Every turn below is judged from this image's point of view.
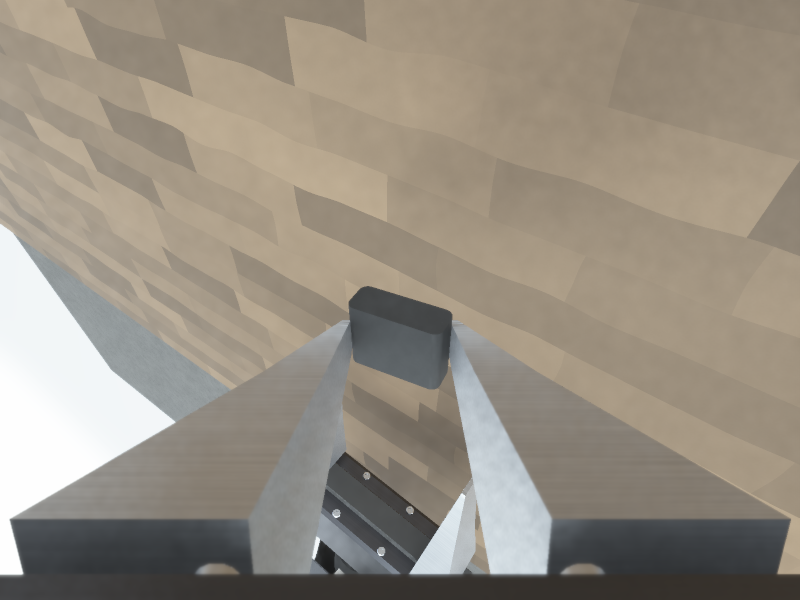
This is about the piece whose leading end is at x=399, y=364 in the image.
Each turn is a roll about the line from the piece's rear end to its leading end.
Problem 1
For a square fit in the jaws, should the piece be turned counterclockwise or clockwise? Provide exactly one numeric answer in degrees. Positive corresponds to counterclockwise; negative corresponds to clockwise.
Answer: 26
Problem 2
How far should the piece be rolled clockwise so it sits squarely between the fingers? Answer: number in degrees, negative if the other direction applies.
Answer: -26
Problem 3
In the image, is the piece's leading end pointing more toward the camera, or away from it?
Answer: Away
